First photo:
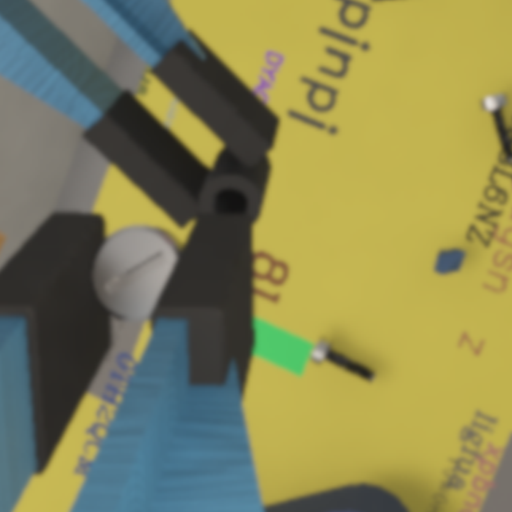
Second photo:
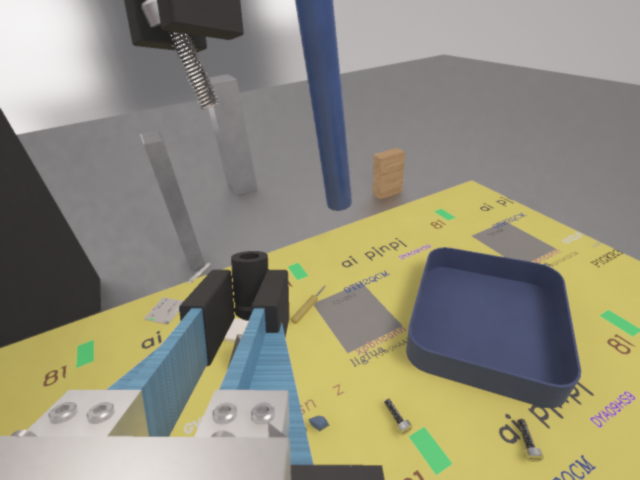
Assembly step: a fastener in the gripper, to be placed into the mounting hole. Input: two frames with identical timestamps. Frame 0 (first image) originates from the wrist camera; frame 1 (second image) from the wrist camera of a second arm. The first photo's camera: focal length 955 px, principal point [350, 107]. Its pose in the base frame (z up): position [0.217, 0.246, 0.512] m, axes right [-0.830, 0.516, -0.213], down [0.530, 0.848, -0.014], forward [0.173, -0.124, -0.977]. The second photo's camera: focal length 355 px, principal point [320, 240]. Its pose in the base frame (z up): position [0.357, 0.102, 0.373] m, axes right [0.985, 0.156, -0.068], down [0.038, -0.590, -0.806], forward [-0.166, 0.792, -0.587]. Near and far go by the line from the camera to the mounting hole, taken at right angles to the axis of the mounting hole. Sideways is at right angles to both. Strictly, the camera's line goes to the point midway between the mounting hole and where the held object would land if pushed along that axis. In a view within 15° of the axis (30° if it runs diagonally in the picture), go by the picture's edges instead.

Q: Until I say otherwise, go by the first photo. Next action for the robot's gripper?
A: Swing the fastener's rear end 9.9 degrees right and 23.4 degrees away from the camera, pivoting on its tip. Shift the fastener 5.3 mm right and 12.8 mm away from the camera. Then slide it straight in.
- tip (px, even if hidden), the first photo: [183, 267]
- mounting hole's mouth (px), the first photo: [230, 204]
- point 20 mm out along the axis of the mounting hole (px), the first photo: [220, 237]
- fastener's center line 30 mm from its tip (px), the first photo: [144, 272]
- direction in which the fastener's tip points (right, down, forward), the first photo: [0.04, 0.14, 0.99]
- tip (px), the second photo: [210, 105]
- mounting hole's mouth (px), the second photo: [249, 256]
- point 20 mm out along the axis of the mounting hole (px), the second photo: [247, 212]
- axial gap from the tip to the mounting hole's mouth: 63.4 mm
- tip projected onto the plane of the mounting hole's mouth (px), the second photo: [223, 263]
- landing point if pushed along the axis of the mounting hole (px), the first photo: [226, 154]

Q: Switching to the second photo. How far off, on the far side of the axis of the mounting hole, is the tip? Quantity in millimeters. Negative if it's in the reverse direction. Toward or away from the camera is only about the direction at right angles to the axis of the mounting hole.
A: -7.9
